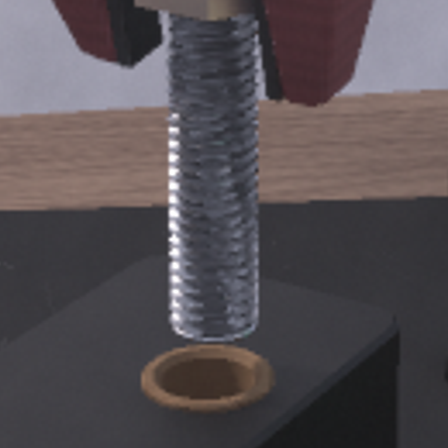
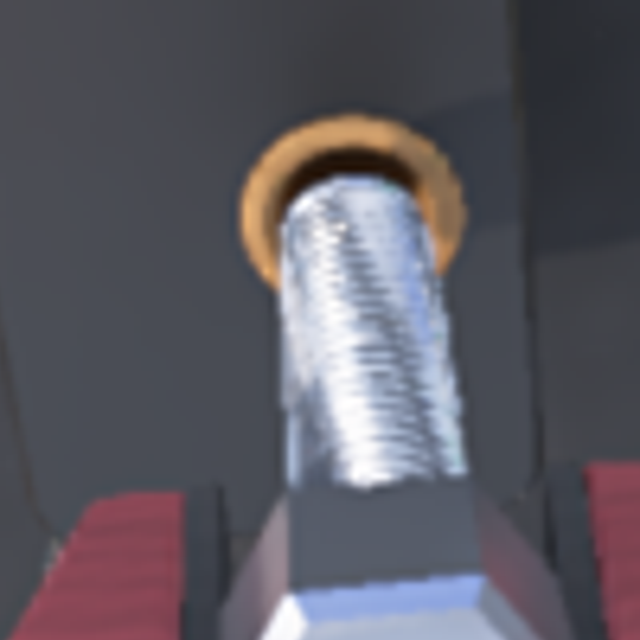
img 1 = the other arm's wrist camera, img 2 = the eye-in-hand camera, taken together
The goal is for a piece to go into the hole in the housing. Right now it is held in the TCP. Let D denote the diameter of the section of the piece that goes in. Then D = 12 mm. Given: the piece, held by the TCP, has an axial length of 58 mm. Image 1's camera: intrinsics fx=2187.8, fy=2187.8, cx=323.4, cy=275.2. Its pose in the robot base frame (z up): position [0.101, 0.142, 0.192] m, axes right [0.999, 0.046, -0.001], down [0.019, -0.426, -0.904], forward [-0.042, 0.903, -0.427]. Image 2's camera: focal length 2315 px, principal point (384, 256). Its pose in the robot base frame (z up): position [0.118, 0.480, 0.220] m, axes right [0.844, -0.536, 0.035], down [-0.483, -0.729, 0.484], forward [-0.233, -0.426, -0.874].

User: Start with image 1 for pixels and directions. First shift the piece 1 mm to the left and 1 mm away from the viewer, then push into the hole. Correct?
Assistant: No. That move goes the wrong way. Shift the piece 1 mm to the left and 1 mm toward the viewer. Then push it straight in.
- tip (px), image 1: (214, 325)
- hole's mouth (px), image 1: (207, 373)
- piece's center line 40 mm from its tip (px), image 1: (212, 44)
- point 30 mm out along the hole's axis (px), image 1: (202, 168)
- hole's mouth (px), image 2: (353, 221)
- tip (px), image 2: (355, 240)
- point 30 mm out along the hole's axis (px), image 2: (363, 422)
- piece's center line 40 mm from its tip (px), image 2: (383, 540)
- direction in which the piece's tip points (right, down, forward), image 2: [-0.06, -0.48, 0.87]
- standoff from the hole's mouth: 7 mm
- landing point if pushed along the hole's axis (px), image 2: (353, 202)
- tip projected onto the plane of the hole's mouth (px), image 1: (215, 368)
